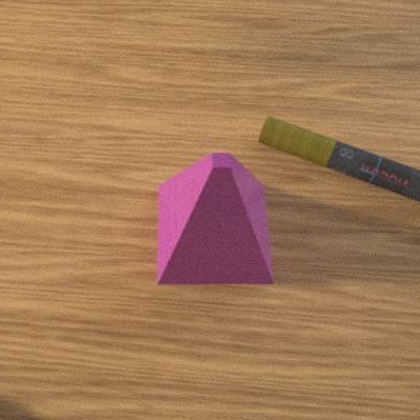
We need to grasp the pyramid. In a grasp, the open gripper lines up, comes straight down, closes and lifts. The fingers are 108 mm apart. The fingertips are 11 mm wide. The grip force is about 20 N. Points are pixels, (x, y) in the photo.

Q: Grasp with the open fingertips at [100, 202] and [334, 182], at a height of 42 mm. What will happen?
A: It's held firmly, and lifts cleanly.
